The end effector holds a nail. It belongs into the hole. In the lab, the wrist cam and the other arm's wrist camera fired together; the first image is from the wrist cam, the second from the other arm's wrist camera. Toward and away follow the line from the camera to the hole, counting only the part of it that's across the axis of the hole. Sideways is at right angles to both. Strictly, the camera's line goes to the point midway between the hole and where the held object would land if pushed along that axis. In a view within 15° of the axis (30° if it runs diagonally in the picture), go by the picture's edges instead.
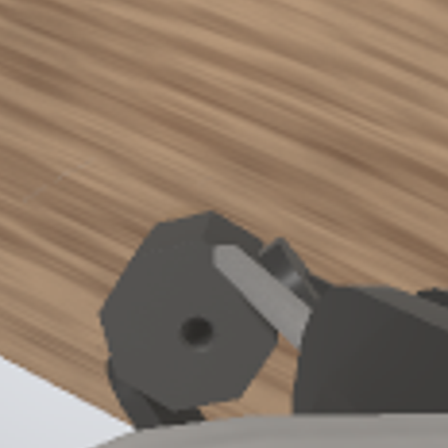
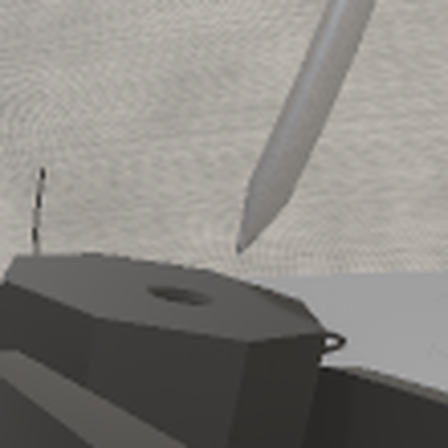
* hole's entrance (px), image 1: [198, 334]
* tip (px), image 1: [217, 248]
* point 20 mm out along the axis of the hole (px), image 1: [187, 374]
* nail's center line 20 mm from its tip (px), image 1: [251, 280]
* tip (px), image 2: [238, 253]
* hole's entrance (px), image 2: [181, 295]
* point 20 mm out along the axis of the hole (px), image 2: [210, 73]
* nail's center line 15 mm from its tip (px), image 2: [299, 125]
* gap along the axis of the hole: 2.5 mm
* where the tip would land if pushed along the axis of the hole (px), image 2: [234, 276]
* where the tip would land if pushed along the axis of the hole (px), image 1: [217, 245]
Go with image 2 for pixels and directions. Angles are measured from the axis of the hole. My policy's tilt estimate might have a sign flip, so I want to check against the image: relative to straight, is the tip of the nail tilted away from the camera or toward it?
The tip is tilted away from the camera.
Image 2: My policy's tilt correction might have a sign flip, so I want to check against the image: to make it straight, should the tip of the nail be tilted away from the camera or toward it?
The tip should be tilted toward the camera.
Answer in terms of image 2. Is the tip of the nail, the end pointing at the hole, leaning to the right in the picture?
No
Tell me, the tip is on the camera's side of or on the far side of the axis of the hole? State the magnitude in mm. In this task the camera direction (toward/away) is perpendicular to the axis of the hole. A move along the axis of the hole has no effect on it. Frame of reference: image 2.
15.5 mm to the far side
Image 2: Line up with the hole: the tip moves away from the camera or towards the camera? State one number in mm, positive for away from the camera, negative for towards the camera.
-15.5
